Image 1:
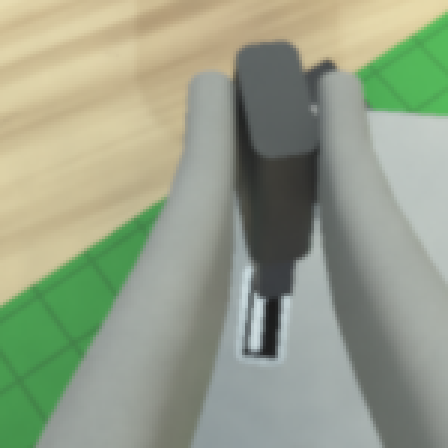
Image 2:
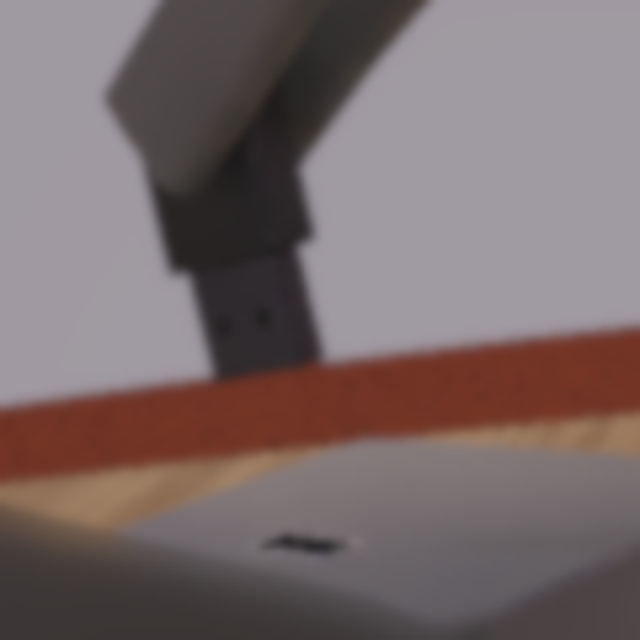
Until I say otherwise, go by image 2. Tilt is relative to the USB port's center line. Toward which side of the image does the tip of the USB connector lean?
Right
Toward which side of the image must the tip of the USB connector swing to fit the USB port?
Left
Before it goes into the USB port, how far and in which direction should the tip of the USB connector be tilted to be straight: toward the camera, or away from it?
4.3° away from the camera
